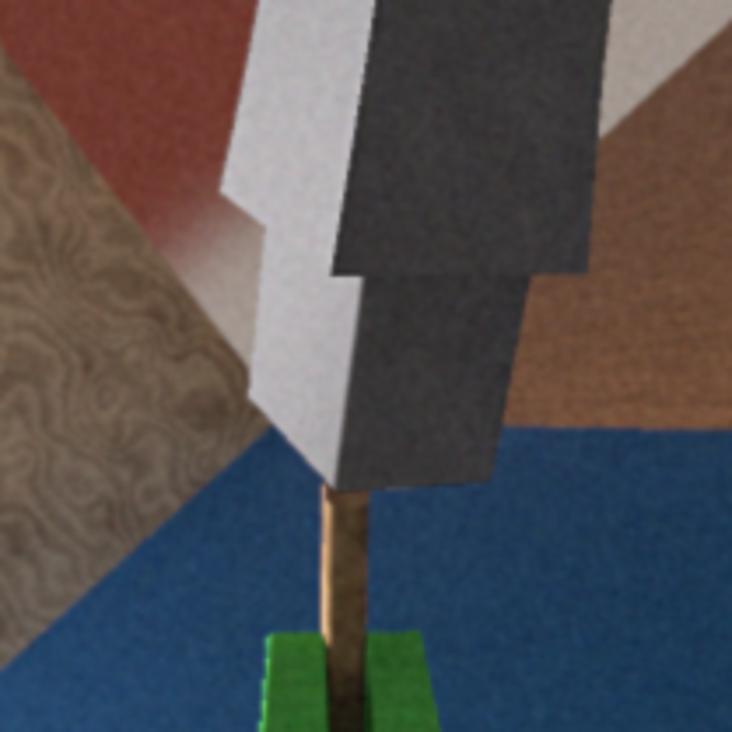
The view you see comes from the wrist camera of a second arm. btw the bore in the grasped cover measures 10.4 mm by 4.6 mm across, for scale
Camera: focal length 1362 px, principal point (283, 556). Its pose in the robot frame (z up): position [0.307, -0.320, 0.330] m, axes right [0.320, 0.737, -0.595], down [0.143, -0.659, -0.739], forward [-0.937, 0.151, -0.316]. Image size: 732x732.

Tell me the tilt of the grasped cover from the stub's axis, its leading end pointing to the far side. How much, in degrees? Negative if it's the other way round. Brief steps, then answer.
If it were straight, the grasped cover would be seen about 64° from end-on
It's seen about 68° from end-on
Its tail end leans 68 - 64 = 4° to the far side, so its leading end points to the near side
Answer: -4
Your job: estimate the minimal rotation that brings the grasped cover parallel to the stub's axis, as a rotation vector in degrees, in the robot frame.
[7, 0, -3]
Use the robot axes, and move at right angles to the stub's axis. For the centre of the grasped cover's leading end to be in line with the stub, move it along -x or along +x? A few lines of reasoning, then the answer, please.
Move right ≈ -1.5 mm, along [0.37, 0.72, -0.59]
Move to the far side ≈ 12.6 mm, along [-0.86, 0.51, 0.08]
x: -1.5 × 0.37 + 12.6 × -0.86 = -11.4 mm
Answer: -x
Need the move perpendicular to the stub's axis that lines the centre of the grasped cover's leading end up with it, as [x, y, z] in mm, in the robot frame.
[-11.4, 5.4, 1.9]
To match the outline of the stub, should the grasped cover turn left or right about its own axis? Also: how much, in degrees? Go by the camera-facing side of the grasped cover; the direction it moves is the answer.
left, 21°
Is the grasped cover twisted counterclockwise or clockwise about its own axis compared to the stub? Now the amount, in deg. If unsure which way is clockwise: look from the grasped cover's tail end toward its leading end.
counterclockwise, 21°
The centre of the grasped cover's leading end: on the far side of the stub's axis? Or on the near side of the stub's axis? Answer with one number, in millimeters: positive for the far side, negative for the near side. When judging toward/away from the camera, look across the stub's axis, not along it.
-12.6
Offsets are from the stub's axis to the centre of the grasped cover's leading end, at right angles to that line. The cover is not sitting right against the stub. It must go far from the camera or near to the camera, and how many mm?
Far from the camera, by 12.6 mm.
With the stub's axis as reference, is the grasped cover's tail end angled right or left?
right
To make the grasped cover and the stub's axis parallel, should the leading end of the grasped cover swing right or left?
right
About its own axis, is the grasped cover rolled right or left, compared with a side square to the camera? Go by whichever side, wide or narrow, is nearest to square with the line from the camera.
right
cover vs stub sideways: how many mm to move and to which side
1.5 mm, left
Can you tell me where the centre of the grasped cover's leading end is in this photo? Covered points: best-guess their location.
(364, 437)
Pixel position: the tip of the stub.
(345, 479)
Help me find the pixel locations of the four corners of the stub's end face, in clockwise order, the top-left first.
(322, 455), (364, 454), (370, 505), (326, 506)
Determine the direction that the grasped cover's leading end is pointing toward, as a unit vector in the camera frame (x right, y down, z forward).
[-0.11, 0.88, 0.46]
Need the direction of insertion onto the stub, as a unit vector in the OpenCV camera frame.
[0.01, 0.85, 0.52]
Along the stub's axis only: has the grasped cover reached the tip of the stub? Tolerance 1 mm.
no
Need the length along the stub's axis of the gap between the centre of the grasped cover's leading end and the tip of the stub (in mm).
10.4 mm
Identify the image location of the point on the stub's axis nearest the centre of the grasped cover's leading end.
(347, 371)
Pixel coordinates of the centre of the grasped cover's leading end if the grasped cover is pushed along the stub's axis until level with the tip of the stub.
(362, 553)
